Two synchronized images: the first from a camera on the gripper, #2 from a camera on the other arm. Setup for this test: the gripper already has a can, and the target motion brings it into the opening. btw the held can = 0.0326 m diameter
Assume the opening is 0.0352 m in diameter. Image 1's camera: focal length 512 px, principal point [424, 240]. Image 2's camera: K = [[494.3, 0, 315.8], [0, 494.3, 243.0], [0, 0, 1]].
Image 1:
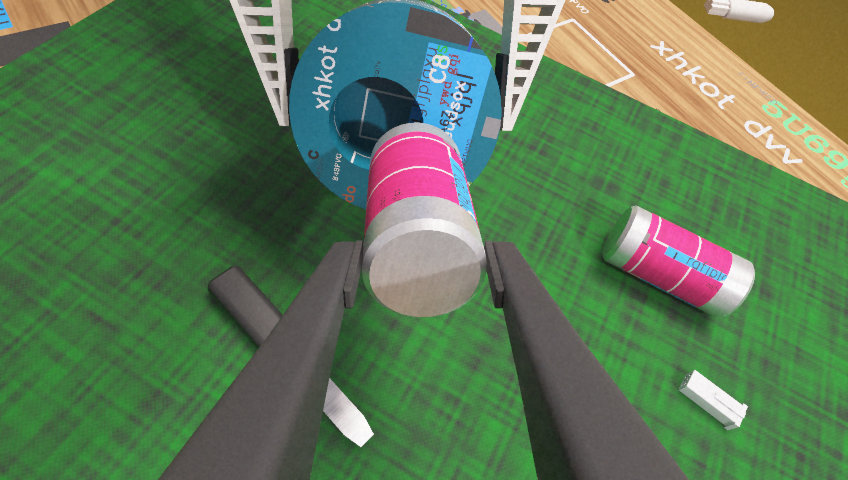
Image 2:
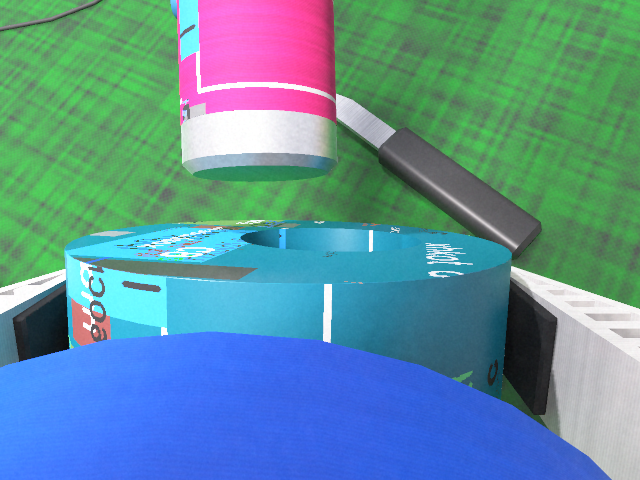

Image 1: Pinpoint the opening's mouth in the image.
[376, 125]
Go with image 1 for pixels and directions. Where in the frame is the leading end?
[415, 163]
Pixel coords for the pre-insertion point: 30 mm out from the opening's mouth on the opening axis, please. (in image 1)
[369, 151]
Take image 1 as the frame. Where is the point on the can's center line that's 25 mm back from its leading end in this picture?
[418, 198]
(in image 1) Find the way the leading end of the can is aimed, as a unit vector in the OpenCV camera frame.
[-0.05, -0.57, 0.82]
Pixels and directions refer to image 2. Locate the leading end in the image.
[261, 174]
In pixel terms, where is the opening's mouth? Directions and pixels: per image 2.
[330, 237]
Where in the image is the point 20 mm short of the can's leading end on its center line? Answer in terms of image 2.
[258, 80]
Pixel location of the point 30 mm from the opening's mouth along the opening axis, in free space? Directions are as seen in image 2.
[334, 79]
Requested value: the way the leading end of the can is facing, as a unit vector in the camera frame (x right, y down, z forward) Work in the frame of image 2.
[0.03, 1.00, 0.02]
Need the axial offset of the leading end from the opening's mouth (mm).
12.0
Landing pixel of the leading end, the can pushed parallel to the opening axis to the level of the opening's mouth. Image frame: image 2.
[261, 230]
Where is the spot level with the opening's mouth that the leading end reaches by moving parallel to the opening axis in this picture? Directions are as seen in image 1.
[415, 152]
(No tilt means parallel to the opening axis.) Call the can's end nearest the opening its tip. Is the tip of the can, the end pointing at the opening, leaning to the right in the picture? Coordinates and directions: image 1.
No
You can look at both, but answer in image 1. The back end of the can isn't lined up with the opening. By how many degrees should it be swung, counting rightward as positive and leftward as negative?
-4°
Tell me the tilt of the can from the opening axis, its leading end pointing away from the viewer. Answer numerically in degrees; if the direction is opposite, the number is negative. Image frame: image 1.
-6
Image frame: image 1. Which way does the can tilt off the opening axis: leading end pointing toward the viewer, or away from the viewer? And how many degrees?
6° toward
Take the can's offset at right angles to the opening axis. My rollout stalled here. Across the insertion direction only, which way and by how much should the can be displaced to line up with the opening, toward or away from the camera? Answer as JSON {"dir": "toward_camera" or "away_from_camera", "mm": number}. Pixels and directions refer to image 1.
{"dir": "toward_camera", "mm": 8.2}
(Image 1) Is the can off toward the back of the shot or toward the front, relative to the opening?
Toward the back
